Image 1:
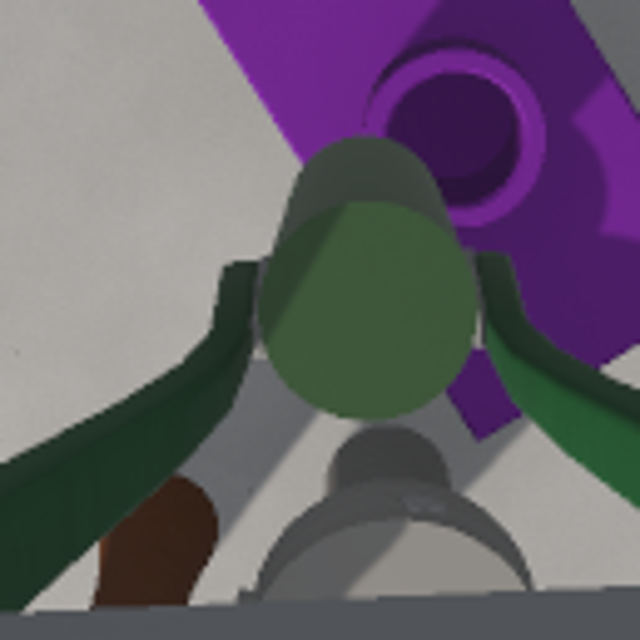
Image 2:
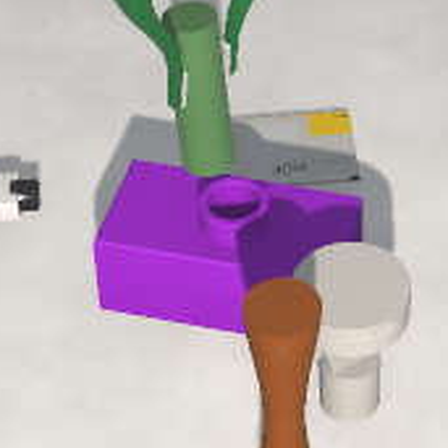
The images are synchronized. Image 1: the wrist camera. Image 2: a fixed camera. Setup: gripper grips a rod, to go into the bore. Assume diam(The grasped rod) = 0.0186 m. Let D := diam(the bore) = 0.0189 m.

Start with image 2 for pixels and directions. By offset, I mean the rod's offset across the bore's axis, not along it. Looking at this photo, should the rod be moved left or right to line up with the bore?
It should be moved right.
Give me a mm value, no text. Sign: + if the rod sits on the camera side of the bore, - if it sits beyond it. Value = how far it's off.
10.6
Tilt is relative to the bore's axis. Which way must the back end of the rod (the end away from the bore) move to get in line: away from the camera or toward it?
Toward it
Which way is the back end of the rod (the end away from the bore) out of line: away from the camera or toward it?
Away from the camera
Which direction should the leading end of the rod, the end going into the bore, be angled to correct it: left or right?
left
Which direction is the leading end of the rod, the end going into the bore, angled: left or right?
right
